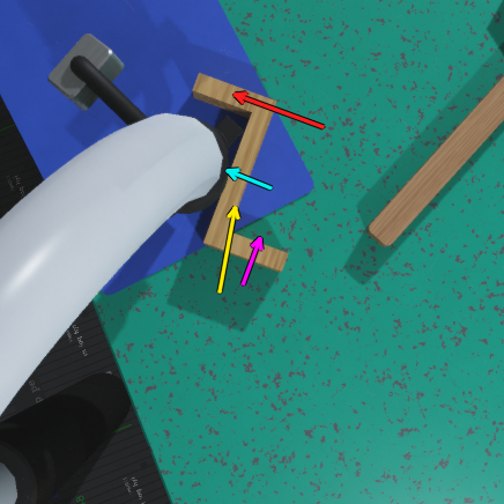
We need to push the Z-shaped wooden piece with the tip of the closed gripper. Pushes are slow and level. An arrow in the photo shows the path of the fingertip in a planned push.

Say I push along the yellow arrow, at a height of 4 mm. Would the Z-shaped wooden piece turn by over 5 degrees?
No
